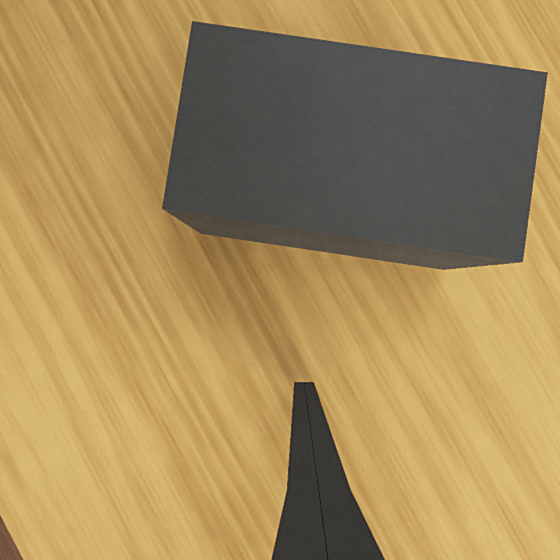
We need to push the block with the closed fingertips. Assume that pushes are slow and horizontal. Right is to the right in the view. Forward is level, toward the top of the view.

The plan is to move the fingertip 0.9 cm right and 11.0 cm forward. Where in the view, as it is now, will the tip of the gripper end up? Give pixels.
[322, 151]

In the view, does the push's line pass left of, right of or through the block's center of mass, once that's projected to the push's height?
Left of it

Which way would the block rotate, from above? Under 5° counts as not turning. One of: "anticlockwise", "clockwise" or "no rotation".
clockwise
